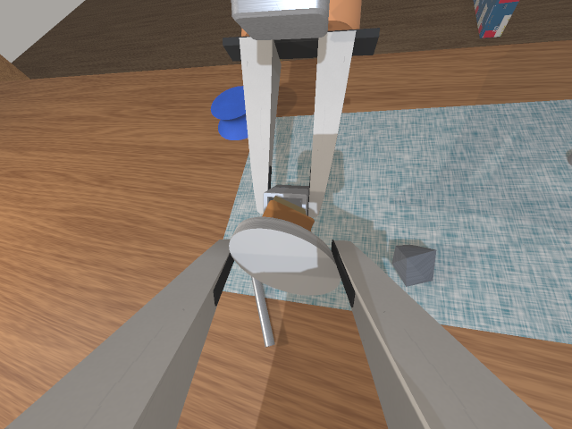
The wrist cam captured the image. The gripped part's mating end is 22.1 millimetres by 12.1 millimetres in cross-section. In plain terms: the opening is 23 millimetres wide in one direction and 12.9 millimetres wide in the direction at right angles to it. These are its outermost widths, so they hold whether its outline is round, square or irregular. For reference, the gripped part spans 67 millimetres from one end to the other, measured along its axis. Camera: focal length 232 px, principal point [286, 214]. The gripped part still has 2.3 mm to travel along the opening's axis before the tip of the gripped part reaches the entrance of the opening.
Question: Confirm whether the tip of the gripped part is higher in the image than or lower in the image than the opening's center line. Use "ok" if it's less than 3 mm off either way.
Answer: ok
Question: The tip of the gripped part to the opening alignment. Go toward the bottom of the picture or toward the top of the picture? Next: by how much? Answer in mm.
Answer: Up, 0.5 mm
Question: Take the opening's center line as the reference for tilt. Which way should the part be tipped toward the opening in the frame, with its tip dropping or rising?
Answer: dropping
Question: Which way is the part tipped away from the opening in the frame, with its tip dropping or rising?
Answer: rising
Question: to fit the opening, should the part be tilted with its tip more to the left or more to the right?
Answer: right
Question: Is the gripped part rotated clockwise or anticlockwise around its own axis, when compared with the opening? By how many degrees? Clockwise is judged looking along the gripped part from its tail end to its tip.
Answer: Clockwise, 25°
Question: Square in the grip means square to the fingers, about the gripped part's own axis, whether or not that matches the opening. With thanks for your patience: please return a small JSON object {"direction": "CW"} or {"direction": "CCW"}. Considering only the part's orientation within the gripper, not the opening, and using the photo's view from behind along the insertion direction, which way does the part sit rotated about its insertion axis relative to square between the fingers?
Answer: {"direction": "CW"}
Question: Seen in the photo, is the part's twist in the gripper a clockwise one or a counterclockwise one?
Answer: It's a clockwise twist.
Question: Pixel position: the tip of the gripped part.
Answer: [286, 209]
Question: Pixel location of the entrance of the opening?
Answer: [284, 207]
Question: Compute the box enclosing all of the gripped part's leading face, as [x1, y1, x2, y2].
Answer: [268, 195, 303, 222]
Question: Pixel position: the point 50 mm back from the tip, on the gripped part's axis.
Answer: [286, 244]
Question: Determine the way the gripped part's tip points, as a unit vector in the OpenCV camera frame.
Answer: [0.00, -0.36, 0.93]
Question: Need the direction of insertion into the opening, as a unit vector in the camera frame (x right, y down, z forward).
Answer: [0.18, -0.25, 0.95]
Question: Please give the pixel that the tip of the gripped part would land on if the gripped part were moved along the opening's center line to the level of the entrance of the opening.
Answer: [286, 208]
